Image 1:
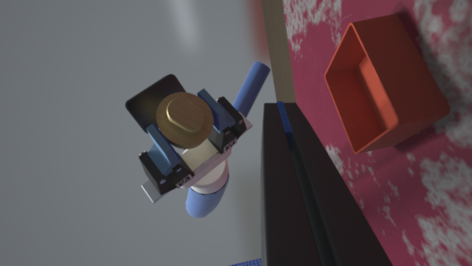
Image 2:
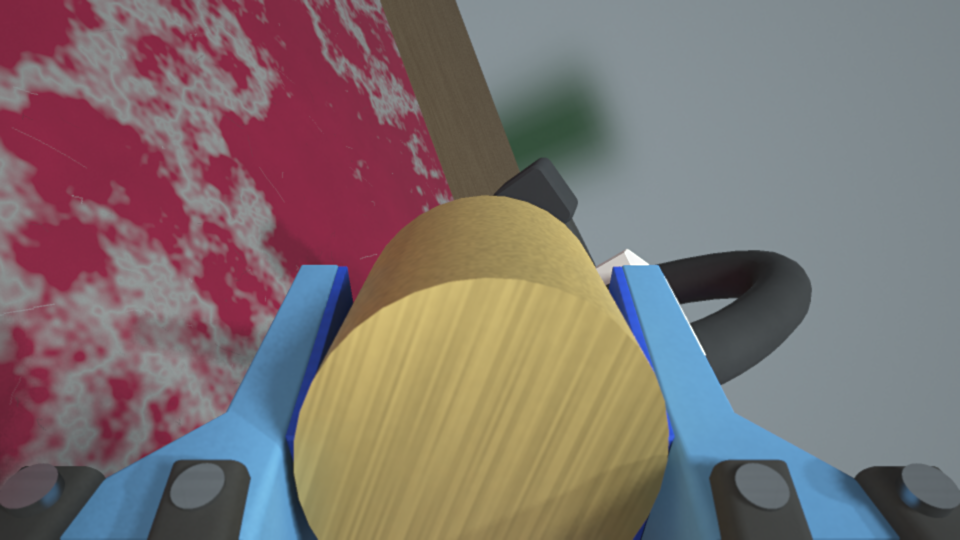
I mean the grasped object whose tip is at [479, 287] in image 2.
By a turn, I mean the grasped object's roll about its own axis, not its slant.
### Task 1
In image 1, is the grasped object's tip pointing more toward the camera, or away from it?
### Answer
Toward
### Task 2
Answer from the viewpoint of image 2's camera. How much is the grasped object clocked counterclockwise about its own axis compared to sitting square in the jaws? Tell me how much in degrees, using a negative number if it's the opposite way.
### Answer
-20
